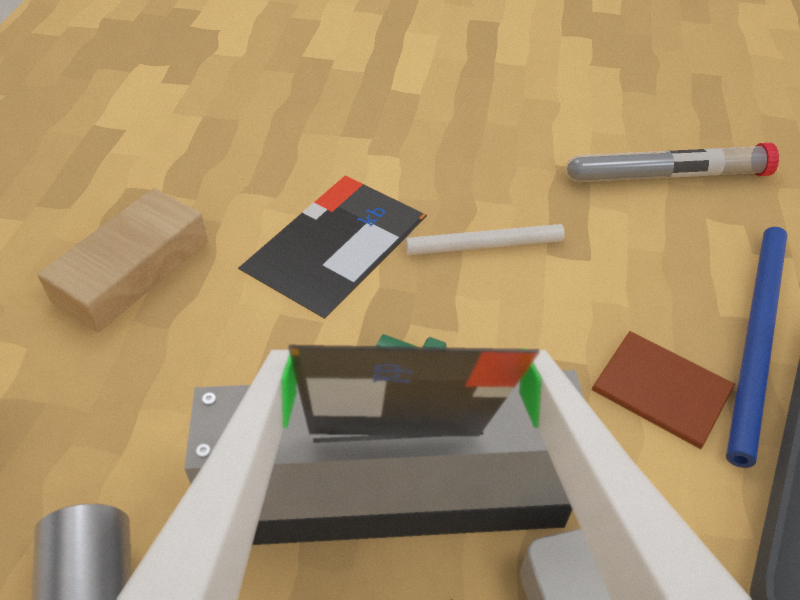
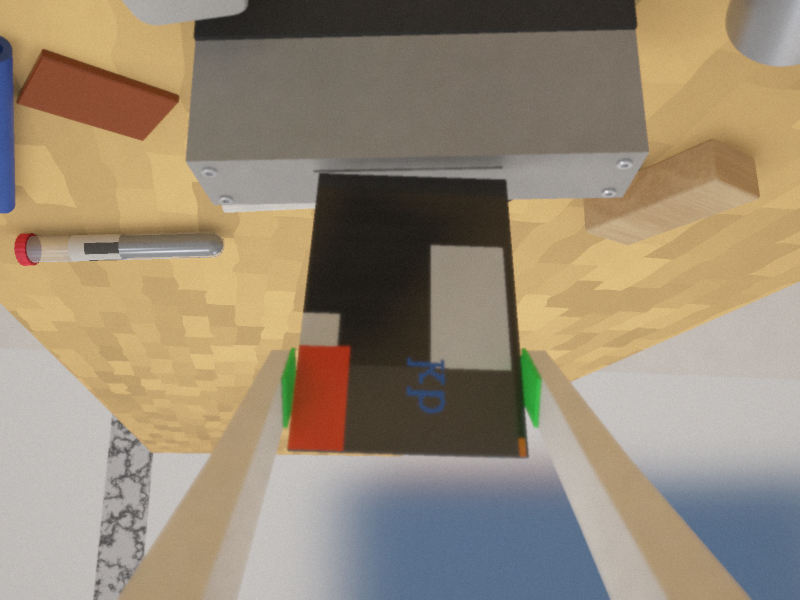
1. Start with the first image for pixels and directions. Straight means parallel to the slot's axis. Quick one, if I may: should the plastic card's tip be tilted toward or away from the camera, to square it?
Toward
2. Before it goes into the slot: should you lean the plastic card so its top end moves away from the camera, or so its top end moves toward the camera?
away
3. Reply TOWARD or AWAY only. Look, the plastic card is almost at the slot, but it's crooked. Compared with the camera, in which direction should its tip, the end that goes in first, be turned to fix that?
TOWARD
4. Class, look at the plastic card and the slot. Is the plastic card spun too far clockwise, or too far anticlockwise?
clockwise
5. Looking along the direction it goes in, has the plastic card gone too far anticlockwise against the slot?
No
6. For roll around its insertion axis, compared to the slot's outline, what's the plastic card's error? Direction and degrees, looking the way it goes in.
Clockwise 3°
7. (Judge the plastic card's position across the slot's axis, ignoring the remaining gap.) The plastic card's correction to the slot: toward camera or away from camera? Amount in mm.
Away from camera, 1 mm.
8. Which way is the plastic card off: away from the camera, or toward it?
toward
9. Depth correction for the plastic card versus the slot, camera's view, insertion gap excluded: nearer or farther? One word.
farther
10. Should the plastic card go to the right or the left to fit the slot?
It should go to the right.
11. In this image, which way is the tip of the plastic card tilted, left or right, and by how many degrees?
Left, 3 degrees
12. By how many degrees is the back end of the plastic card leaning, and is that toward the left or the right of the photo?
3°, toward the right.
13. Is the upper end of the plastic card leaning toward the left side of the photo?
No
